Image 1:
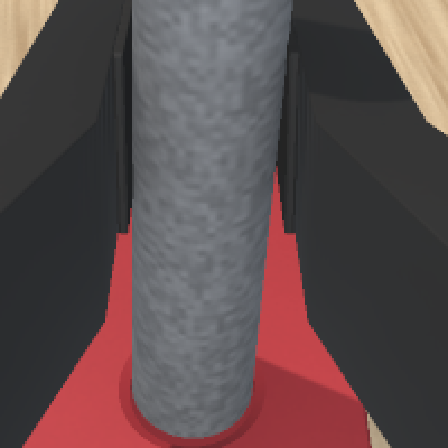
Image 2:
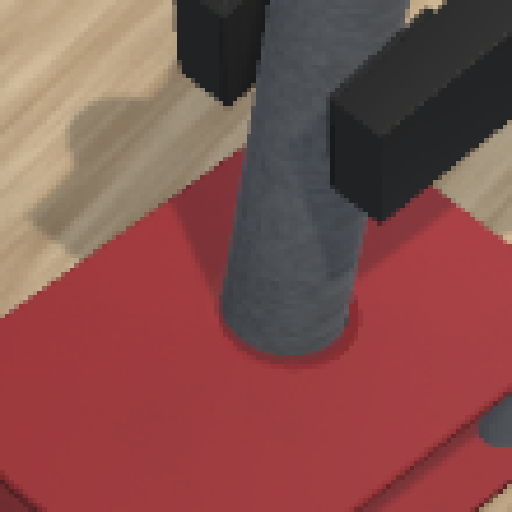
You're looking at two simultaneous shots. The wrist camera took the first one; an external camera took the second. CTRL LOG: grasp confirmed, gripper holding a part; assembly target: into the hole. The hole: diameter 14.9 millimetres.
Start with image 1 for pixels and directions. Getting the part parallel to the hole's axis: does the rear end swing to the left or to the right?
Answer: left
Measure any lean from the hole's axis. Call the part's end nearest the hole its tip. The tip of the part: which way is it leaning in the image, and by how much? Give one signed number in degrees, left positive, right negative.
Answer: 2°
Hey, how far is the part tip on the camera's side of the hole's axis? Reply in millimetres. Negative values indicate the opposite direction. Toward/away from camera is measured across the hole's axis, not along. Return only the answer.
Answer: 0
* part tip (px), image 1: [192, 382]
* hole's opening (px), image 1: [192, 385]
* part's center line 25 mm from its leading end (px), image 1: [200, 233]
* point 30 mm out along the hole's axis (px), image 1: [189, 201]
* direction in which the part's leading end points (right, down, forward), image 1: [-0.04, 0.84, 0.54]
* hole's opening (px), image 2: [283, 310]
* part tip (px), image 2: [284, 308]
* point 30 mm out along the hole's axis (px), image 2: [323, 138]
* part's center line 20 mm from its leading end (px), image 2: [305, 190]
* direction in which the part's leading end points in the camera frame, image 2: [0.01, 0.67, 0.74]
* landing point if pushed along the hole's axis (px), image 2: [283, 310]
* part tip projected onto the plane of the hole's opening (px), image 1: [192, 385]
